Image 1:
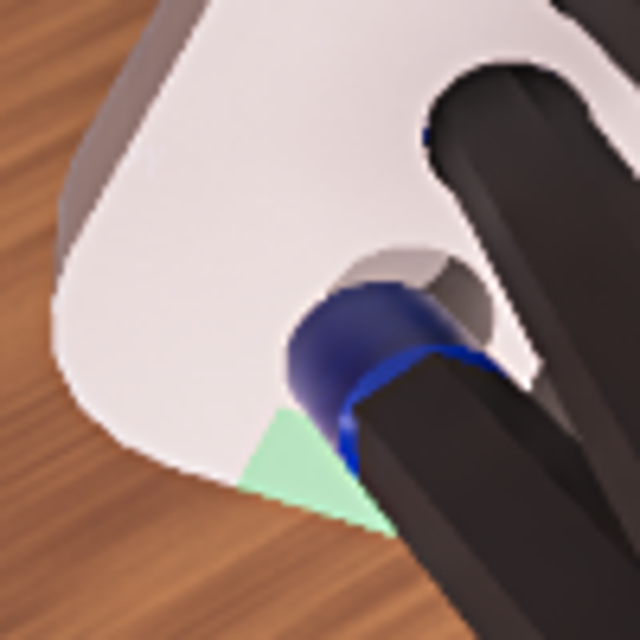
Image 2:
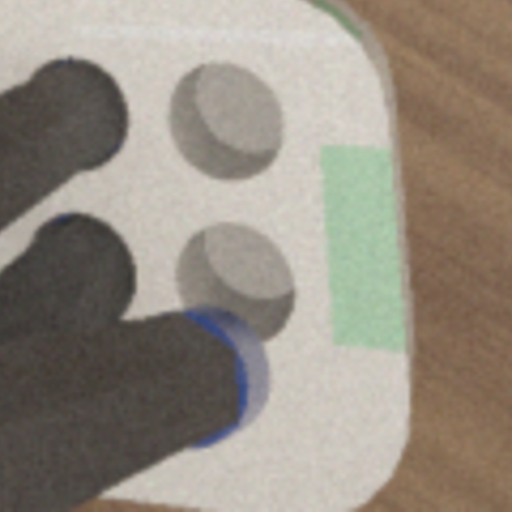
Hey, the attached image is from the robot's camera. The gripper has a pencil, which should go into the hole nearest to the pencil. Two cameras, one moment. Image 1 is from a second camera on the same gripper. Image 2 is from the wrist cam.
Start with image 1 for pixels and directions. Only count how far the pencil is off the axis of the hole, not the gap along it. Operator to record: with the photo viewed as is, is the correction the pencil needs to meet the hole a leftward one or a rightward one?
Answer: Rightward
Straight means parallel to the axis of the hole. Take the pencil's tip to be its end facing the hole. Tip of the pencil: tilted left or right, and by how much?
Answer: Left by 9°
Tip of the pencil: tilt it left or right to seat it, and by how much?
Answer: Right by 9°
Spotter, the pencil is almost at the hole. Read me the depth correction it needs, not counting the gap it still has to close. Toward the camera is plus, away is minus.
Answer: -3.4 mm
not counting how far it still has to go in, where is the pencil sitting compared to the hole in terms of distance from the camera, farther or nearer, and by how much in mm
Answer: nearer, 3.4 mm
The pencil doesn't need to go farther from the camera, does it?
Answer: Yes, it does.
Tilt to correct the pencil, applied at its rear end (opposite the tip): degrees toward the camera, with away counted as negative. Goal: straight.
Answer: 4°
